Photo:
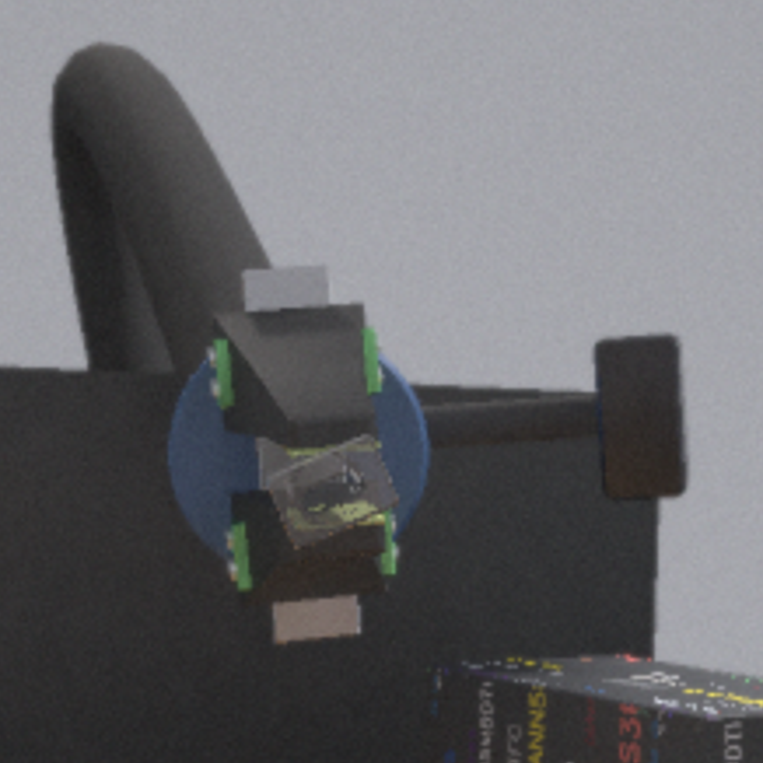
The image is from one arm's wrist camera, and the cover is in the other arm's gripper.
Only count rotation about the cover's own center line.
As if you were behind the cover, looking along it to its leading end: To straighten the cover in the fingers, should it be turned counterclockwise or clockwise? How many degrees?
counterclockwise, 18°
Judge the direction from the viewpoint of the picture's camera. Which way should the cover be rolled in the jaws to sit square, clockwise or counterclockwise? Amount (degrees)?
clockwise, 18°
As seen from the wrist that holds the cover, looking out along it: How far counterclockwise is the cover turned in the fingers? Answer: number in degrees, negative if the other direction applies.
-18
